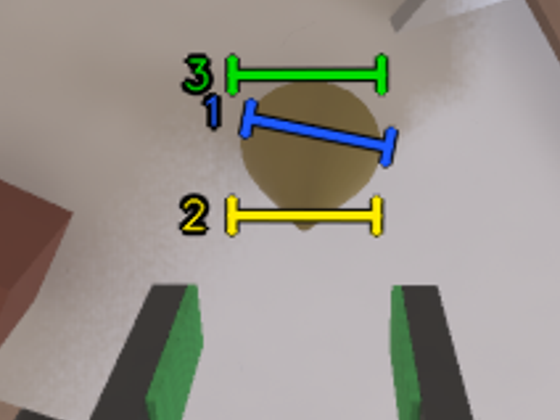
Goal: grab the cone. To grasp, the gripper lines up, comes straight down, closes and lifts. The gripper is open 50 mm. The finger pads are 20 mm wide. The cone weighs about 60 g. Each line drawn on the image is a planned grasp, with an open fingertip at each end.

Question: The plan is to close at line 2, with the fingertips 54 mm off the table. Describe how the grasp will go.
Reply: It's held firmly, and lifts cleanly.
